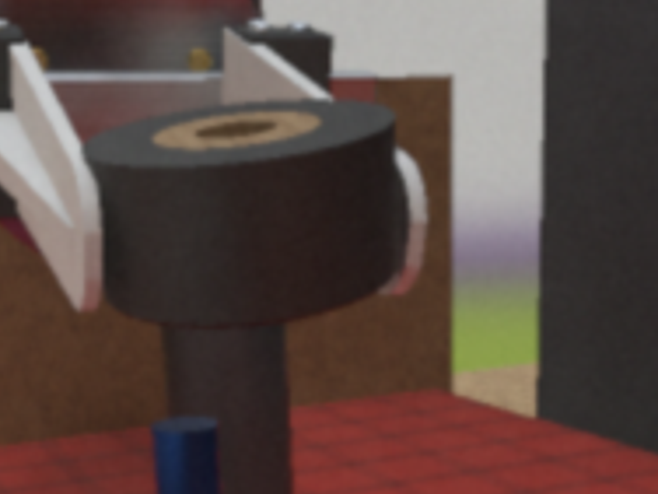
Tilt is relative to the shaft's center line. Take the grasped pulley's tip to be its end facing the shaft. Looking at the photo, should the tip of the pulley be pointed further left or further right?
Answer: It should be pointed further left.
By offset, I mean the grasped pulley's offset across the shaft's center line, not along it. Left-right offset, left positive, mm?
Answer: -10.2 mm
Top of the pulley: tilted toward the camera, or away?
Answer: Toward
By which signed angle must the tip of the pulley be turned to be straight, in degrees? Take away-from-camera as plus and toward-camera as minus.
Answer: -12°
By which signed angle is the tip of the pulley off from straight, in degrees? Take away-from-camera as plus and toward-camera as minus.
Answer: +12°
